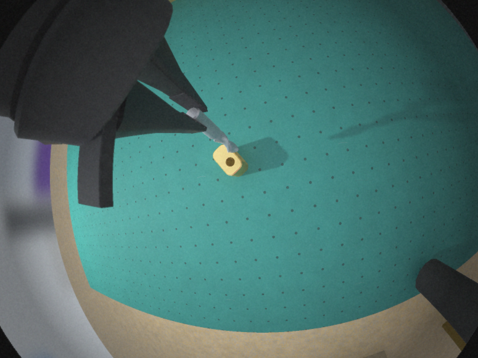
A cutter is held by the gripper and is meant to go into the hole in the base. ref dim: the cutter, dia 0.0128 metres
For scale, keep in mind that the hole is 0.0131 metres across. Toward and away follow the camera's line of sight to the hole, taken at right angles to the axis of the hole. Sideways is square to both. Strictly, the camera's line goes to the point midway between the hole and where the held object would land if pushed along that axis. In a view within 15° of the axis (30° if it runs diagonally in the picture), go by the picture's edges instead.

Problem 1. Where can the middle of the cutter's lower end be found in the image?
(233, 150)
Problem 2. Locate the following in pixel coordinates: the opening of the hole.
(230, 161)
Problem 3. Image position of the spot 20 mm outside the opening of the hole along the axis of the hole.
(224, 159)
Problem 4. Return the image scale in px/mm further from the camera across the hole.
0.7
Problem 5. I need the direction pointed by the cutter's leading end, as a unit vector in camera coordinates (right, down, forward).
[0.34, 0.14, 0.93]
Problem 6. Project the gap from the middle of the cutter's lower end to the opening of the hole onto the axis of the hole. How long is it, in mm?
Hard to tell at this size: roughly 15 to 40 mm. A closer look would help.
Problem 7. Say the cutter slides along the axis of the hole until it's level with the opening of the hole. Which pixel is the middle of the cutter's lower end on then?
(242, 155)
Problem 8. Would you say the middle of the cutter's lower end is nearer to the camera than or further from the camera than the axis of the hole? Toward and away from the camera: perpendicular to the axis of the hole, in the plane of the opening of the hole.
Nearer
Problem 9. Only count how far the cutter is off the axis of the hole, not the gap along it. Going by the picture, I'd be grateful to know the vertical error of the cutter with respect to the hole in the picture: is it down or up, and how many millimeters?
Up, 15.3 mm
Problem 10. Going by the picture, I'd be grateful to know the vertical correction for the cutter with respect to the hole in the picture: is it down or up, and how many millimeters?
Down, 15.3 mm
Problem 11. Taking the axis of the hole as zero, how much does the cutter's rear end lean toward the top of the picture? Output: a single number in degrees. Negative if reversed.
6.2
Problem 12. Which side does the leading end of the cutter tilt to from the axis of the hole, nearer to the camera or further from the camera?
Nearer
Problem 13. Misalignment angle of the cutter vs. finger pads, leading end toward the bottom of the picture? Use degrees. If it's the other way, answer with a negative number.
8.9
